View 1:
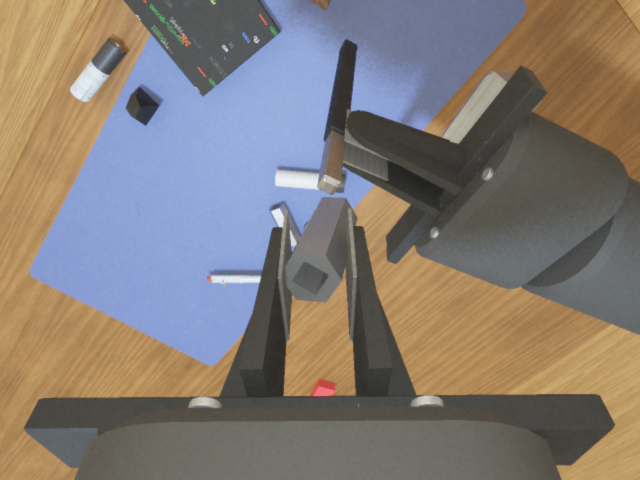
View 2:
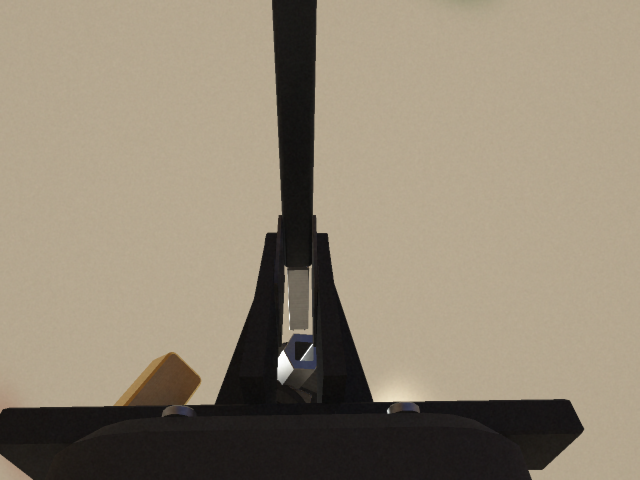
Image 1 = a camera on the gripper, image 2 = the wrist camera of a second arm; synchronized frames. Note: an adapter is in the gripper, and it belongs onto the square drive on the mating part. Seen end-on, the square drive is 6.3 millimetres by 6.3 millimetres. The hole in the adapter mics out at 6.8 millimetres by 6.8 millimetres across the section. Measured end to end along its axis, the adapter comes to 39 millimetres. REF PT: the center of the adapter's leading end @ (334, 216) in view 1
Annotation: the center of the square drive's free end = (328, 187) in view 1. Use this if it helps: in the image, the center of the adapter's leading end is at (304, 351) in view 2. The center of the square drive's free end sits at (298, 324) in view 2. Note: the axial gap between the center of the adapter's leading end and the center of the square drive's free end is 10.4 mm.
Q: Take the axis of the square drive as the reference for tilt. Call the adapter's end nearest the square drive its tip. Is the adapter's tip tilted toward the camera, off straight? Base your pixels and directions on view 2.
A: Yes.

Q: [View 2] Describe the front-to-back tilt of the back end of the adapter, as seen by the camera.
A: Leaning away from the camera

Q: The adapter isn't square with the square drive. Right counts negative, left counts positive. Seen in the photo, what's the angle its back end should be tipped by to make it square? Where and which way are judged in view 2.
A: -14.5°

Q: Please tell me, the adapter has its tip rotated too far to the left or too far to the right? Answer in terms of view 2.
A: Too far to the right.

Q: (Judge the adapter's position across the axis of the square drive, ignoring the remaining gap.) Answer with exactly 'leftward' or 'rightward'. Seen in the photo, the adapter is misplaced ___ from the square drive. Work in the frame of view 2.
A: rightward

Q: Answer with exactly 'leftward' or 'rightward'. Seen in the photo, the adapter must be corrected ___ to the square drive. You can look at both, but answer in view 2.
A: leftward

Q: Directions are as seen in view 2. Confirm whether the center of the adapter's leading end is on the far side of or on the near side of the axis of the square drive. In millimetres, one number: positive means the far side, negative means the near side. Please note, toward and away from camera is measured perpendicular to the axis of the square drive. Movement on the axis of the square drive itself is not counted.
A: -4.0
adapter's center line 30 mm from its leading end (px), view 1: (317, 261)
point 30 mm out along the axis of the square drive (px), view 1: (319, 252)
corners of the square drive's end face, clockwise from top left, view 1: (324, 178), (338, 185), (331, 196), (318, 189)
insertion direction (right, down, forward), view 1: [0.10, -0.70, 0.71]
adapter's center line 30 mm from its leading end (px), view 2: (285, 377)
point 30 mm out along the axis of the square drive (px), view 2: (299, 370)
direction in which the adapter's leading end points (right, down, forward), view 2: [0.28, -0.56, -0.78]
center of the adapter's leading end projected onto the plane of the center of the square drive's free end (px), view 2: (304, 334)
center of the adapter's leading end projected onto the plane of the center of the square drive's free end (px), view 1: (336, 195)
